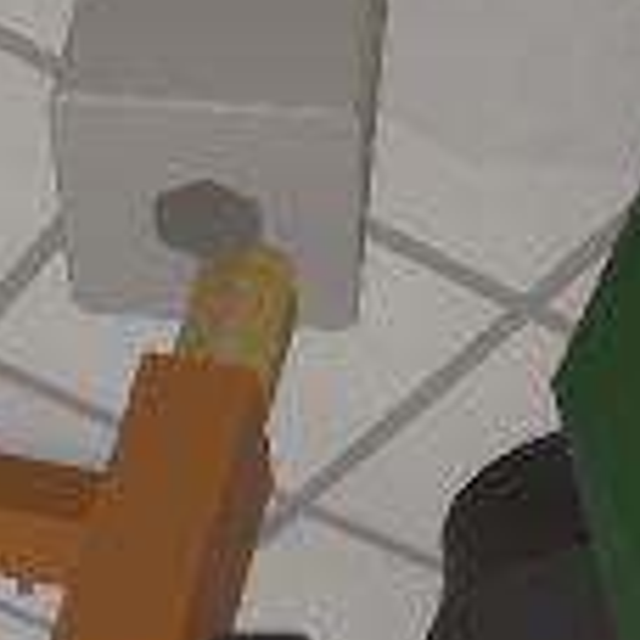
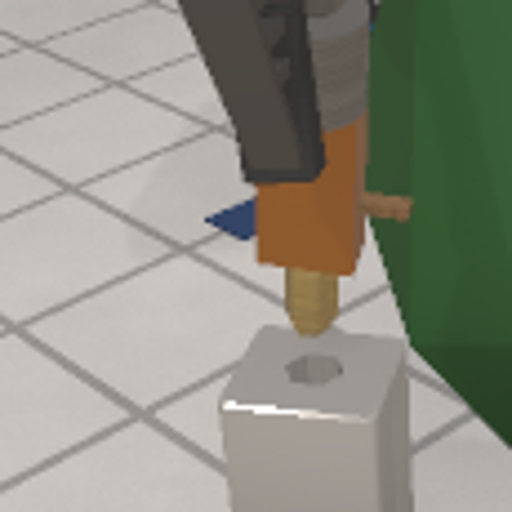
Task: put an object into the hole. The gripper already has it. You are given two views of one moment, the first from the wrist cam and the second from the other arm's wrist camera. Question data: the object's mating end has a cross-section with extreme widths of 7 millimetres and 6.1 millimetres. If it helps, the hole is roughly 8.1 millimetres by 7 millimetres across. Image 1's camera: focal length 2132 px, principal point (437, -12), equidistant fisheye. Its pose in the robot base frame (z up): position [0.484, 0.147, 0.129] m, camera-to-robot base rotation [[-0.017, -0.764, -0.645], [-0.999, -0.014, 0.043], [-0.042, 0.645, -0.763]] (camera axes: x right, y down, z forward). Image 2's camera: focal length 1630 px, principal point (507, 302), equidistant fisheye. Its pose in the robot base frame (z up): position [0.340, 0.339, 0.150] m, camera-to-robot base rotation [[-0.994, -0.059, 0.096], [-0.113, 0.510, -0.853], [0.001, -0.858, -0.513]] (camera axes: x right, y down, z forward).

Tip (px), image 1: (258, 260)
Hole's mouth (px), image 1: (208, 222)
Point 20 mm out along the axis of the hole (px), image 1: (168, 468)
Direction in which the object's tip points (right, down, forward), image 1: [0.18, -0.70, 0.69]
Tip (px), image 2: (311, 326)
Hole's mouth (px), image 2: (314, 369)
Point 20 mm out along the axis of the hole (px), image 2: (304, 233)
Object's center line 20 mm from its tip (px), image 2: (310, 202)
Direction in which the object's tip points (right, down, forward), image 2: [-0.07, 0.77, 0.64]
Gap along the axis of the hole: 4.2 mm
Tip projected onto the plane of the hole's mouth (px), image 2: (313, 353)
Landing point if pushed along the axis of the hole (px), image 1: (265, 213)
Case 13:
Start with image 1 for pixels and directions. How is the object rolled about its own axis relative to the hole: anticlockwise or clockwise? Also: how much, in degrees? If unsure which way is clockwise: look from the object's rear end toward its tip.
2° anticlockwise
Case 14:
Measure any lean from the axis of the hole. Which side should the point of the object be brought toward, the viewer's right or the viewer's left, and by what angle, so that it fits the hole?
The viewer's left, 7°
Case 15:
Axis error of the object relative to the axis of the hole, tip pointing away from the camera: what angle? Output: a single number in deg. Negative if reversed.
-7
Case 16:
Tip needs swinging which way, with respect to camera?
Away from the camera.
